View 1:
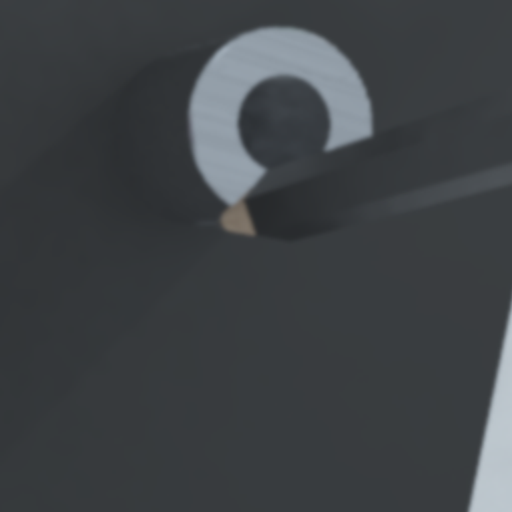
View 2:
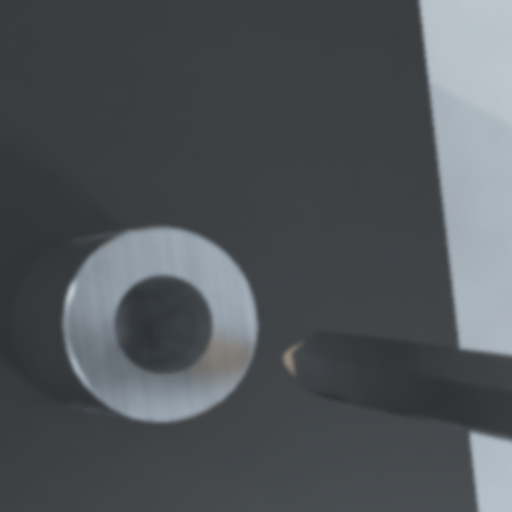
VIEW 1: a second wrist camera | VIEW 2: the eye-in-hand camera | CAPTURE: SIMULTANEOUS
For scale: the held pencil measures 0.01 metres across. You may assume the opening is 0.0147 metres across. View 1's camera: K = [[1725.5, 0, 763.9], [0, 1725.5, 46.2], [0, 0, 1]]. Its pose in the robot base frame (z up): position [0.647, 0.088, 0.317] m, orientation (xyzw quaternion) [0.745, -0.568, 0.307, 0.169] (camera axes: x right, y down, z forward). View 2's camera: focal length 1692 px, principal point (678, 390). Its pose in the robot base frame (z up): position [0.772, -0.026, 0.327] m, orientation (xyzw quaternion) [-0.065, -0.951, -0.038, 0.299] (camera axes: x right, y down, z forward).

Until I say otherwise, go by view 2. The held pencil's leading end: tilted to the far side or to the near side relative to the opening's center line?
Far side

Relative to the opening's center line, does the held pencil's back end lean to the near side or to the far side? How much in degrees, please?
6° to the near side

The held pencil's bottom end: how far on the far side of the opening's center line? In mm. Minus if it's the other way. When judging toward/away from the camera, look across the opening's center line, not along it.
18
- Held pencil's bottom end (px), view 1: (217, 224)
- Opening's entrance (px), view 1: (285, 124)
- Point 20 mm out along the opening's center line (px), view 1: (348, 114)
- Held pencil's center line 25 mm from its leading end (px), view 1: (297, 200)
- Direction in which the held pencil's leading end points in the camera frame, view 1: [-0.65, 0.20, 0.74]
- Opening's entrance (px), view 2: (164, 324)
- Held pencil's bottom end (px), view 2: (284, 357)
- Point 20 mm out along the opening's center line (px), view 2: (211, 324)
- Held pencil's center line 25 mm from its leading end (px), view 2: (336, 366)
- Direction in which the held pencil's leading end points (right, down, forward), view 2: [-0.49, -0.07, 0.87]
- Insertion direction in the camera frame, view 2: [-0.57, -0.03, 0.82]
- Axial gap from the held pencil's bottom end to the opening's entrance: 2 mm
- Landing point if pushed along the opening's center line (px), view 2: (278, 356)
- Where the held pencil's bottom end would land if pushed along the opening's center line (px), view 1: (211, 224)

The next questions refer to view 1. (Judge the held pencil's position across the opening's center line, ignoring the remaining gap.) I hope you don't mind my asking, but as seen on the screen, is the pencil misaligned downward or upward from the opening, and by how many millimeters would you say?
Downward, 13 mm

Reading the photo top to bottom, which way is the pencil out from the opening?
Toward the bottom
